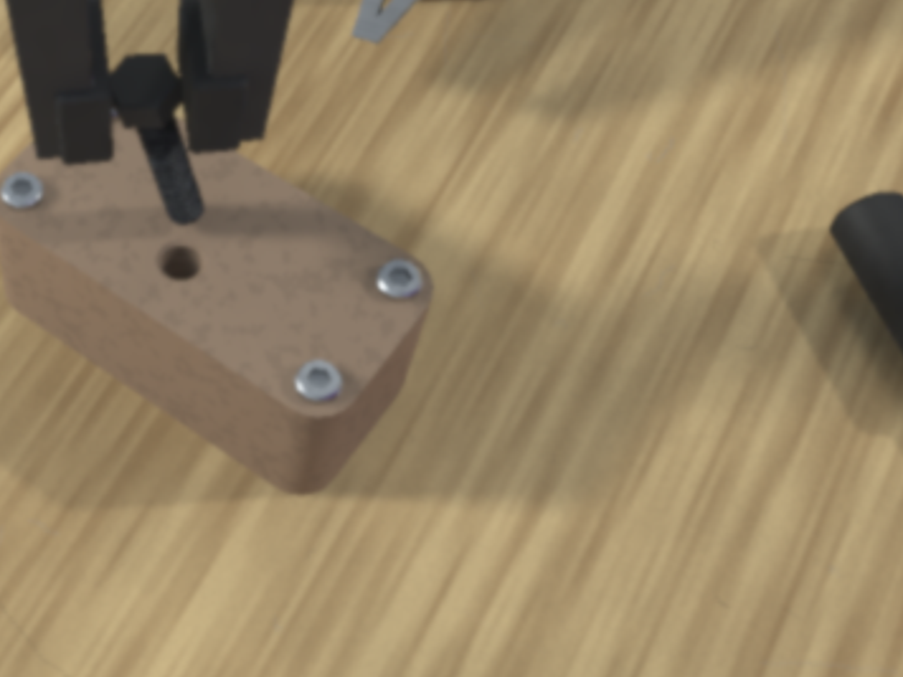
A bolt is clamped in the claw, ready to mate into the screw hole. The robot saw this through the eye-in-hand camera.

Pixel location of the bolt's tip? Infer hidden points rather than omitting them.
(185, 210)

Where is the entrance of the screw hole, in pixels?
(181, 260)

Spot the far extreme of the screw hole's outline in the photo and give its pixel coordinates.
(182, 243)

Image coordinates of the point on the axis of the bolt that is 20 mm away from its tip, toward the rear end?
(160, 135)

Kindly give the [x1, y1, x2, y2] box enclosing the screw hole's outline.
[160, 243, 202, 278]

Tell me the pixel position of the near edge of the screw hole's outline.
(180, 278)

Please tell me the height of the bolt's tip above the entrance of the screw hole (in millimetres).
2.9

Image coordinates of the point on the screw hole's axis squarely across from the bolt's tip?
(181, 250)

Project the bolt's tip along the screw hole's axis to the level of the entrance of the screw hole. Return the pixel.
(185, 220)

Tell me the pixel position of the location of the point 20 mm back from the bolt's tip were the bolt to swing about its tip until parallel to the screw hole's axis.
(189, 130)

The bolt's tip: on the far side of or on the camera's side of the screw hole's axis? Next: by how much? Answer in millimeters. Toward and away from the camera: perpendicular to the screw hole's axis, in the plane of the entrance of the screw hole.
7.3 mm to the far side

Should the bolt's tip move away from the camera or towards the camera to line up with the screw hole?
towards

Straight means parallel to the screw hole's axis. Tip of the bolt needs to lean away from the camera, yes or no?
No

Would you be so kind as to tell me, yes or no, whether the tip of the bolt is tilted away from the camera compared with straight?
Yes

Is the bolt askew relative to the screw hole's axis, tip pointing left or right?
right

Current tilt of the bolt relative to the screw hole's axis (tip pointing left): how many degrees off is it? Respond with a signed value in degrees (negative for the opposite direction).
-12

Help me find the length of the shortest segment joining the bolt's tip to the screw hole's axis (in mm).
7.3
